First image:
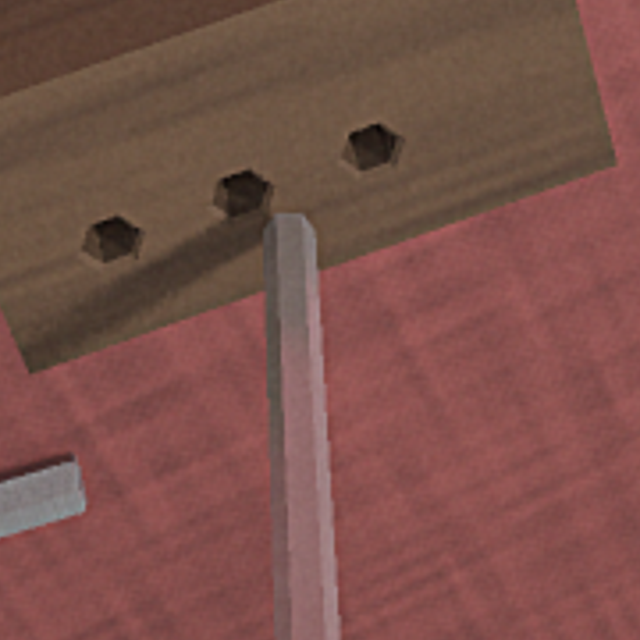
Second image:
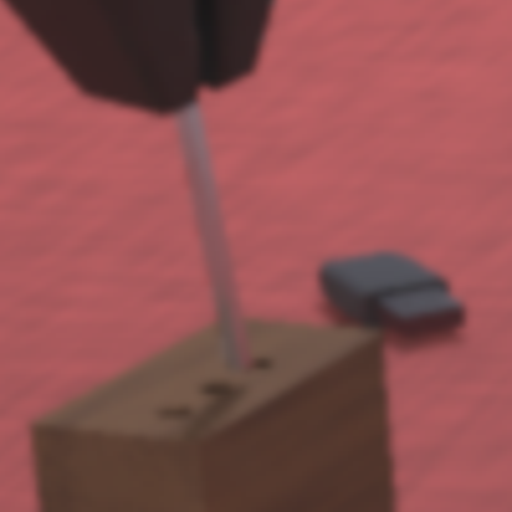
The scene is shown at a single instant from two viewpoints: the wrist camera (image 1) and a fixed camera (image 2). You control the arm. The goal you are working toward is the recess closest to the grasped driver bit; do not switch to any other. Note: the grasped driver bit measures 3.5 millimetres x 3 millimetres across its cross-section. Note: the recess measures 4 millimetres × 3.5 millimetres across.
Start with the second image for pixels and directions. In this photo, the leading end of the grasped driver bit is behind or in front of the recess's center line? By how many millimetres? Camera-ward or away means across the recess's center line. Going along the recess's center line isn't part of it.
0.9 mm behind

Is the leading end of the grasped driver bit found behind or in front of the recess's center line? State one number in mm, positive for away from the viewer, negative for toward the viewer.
0.9
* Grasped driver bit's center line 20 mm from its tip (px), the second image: (208, 220)

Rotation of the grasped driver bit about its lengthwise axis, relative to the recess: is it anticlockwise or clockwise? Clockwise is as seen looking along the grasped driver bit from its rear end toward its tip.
Clockwise

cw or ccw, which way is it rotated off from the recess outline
cw
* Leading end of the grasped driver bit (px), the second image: (239, 366)

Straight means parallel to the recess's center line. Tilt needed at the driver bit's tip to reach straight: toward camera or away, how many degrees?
Toward, 9°

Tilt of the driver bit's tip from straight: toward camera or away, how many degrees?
Away, 9°
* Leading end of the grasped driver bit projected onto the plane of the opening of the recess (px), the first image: (281, 206)
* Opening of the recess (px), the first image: (241, 197)

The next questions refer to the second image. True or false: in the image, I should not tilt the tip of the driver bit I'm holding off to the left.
False

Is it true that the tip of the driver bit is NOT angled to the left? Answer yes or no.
yes
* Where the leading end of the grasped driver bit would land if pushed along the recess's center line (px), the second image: (240, 382)
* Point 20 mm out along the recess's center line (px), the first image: (306, 431)
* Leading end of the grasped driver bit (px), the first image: (288, 229)
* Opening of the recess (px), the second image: (216, 387)
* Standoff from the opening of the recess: 2.2 mm
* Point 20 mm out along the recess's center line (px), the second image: (201, 230)
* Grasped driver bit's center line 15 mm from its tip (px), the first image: (297, 415)

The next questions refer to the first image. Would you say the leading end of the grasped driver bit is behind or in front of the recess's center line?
Behind

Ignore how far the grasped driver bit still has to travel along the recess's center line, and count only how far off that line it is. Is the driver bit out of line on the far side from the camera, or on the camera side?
On the far side from the camera, 1.8 mm.

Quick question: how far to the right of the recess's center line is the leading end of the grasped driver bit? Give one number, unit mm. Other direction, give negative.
2.4

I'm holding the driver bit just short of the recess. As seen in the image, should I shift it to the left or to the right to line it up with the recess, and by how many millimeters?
To the left, 2.4 mm
